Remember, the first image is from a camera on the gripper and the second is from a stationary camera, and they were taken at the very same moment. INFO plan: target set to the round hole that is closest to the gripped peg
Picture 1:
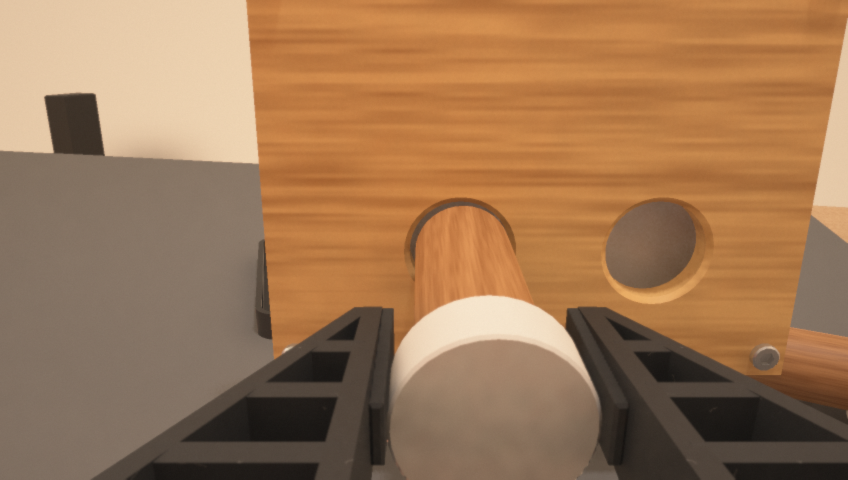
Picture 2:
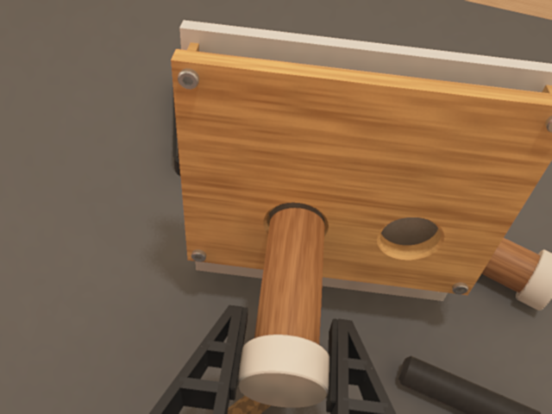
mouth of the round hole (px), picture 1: (460, 252)
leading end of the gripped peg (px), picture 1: (462, 251)
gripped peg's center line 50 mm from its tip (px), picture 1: (482, 362)
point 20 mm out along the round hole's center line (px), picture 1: (465, 282)
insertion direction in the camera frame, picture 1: [0.00, -0.29, 0.96]
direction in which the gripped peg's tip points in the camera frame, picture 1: [0.00, -0.34, 0.94]
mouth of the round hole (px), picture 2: (295, 225)
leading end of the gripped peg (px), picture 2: (297, 226)
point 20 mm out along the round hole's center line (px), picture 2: (292, 264)
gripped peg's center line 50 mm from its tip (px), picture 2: (286, 339)
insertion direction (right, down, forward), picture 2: [0.10, -0.72, 0.69]
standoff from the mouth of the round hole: 0.7 mm
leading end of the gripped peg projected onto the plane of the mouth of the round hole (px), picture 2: (297, 224)
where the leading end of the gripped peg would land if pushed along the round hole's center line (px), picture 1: (462, 250)

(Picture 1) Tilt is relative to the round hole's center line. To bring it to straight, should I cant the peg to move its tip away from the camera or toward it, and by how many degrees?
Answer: Tip away from the camera, 3.0°

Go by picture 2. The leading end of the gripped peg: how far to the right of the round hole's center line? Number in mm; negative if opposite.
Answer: 0.6

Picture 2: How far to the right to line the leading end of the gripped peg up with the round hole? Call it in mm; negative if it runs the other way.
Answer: -0.6

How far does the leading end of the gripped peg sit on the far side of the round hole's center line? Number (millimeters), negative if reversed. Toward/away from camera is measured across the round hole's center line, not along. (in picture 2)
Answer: -0.5
